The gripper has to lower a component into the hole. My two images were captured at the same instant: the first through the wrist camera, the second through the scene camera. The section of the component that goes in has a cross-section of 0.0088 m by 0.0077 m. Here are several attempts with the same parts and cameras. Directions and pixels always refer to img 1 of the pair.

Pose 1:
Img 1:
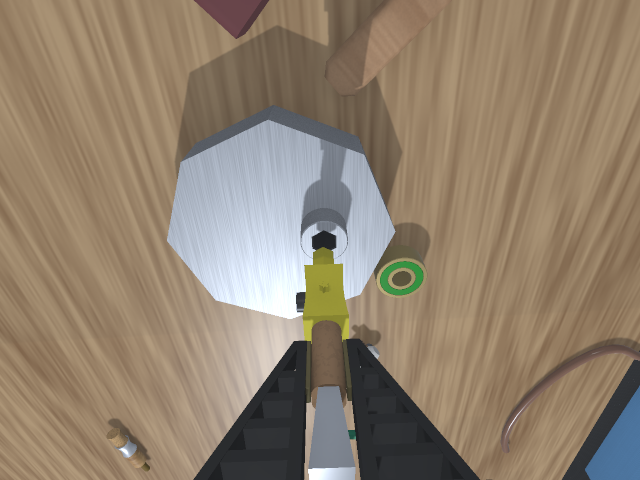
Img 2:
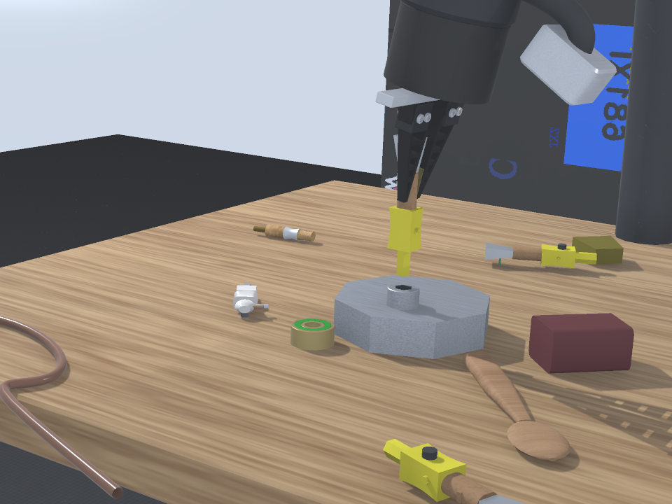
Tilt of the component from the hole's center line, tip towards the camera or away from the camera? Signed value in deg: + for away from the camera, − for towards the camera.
0
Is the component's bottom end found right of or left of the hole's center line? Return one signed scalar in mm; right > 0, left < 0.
-0.6
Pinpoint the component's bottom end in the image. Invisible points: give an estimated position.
(323, 255)
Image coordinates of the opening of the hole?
(324, 242)

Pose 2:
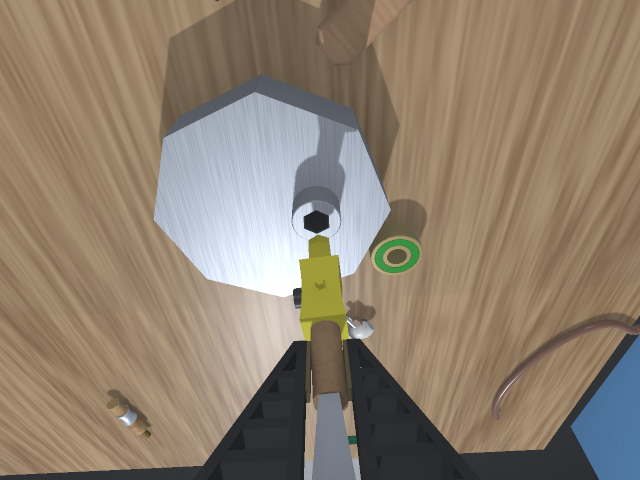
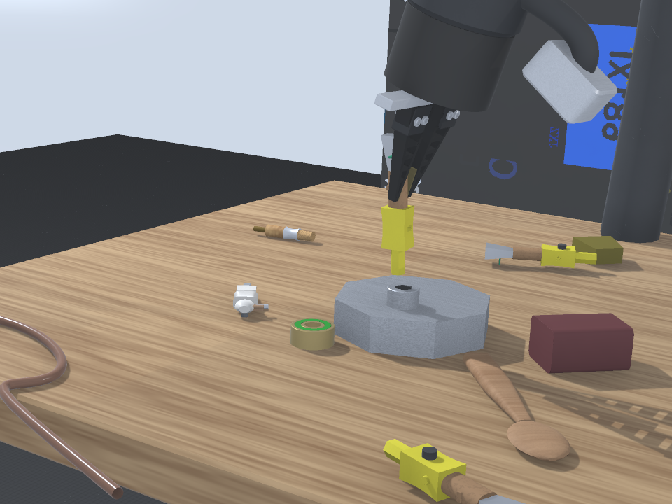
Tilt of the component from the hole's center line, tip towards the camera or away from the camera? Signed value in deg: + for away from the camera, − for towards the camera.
-3
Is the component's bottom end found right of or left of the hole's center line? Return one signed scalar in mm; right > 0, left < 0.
0.8
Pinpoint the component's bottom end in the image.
(319, 243)
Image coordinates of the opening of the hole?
(316, 222)

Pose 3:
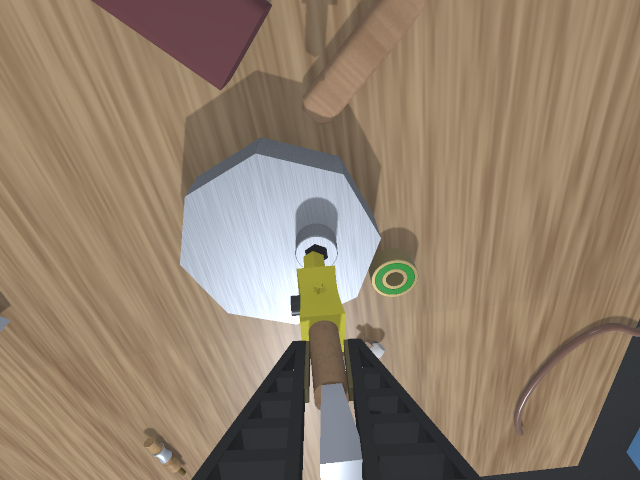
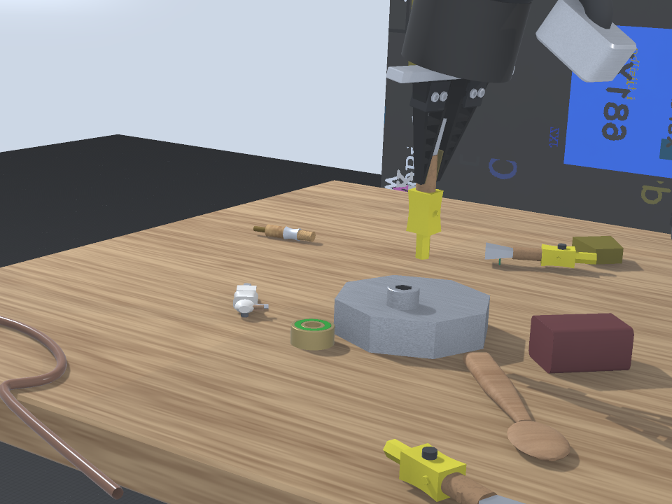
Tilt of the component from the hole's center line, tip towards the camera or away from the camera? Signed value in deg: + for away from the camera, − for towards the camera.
2
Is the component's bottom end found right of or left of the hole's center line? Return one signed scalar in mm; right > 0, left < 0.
-1.3
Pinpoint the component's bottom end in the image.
(313, 260)
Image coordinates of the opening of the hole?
(316, 254)

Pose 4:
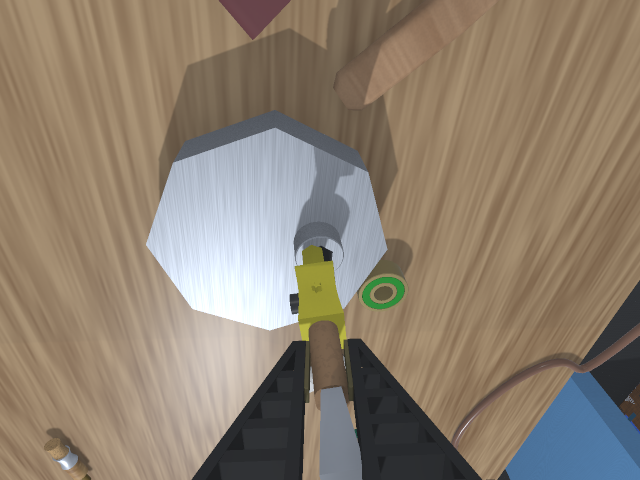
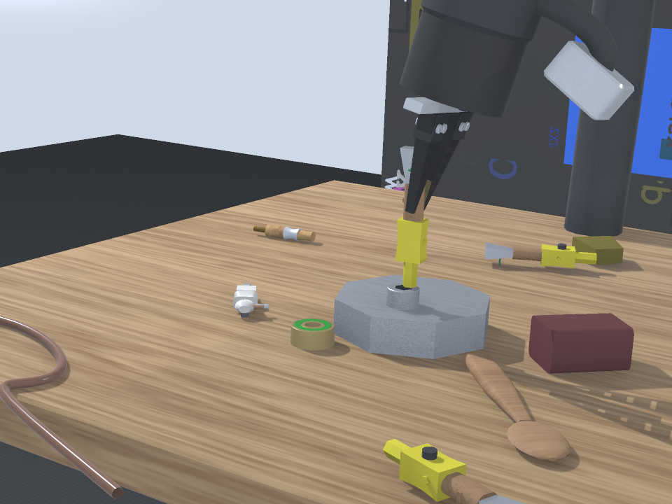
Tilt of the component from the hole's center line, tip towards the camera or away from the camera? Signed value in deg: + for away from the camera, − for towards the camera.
0
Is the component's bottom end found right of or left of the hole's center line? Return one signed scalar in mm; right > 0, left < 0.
-2.5
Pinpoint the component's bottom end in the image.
(312, 253)
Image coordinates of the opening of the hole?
(319, 257)

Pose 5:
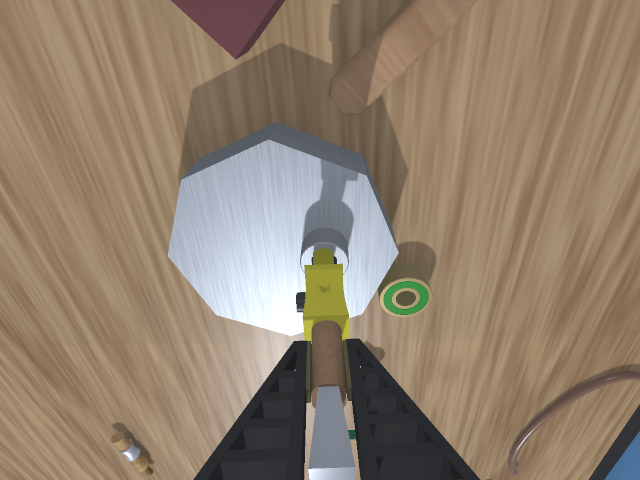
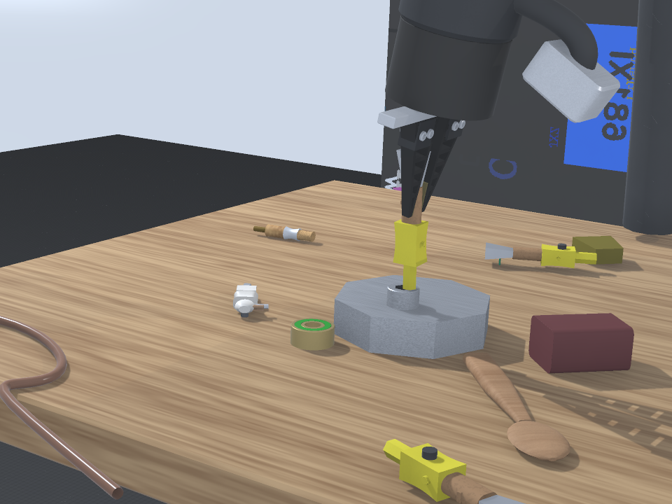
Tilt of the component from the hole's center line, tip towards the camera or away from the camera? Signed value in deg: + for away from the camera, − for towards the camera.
0
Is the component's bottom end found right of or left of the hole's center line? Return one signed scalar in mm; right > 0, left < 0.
-0.5
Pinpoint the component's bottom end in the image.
(323, 255)
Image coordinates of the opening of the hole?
(324, 263)
